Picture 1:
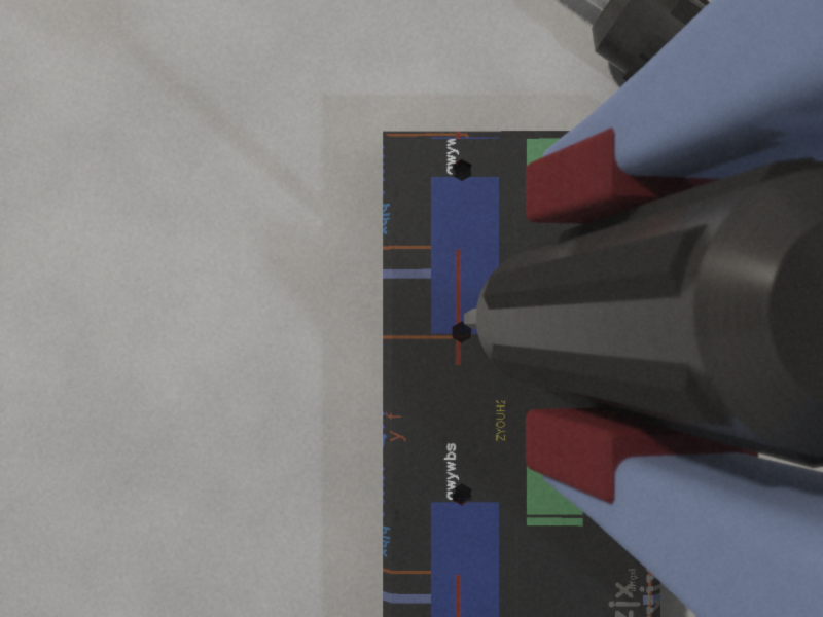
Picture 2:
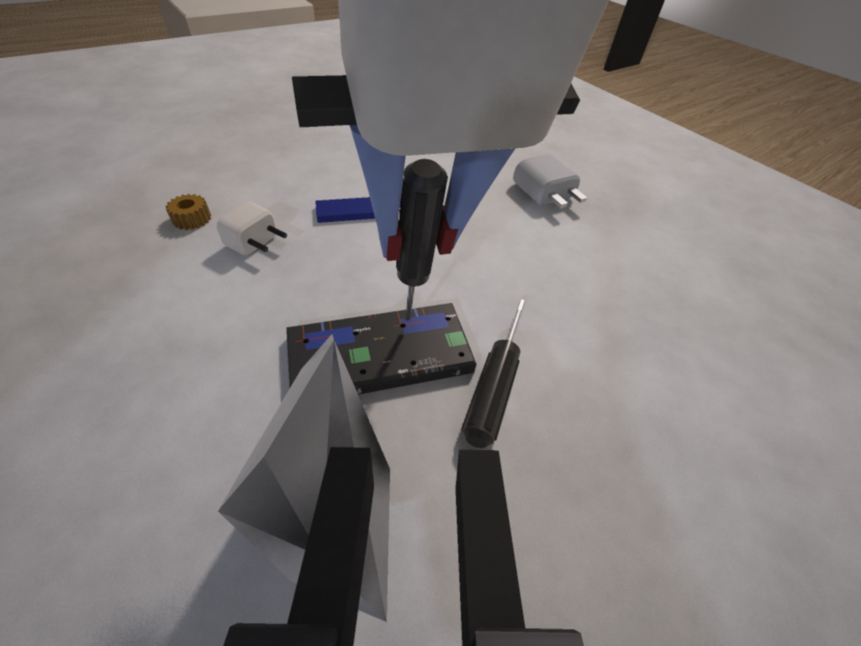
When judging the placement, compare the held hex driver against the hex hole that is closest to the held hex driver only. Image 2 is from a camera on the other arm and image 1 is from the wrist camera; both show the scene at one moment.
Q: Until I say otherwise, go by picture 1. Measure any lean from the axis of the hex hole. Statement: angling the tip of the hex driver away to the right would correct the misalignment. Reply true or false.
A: true
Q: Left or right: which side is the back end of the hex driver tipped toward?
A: Right
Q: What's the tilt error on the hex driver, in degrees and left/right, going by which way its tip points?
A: 8.9° left
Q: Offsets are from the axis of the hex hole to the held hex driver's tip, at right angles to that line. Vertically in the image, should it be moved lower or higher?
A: Lower
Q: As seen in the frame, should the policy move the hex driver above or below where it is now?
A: Below
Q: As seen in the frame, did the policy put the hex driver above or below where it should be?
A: Above
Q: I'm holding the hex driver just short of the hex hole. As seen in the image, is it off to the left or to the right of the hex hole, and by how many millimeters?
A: To the right, 1.6 mm
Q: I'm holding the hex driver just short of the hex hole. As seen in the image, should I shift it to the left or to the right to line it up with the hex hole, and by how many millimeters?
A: To the left, 1.6 mm
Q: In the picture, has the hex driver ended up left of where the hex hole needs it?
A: No
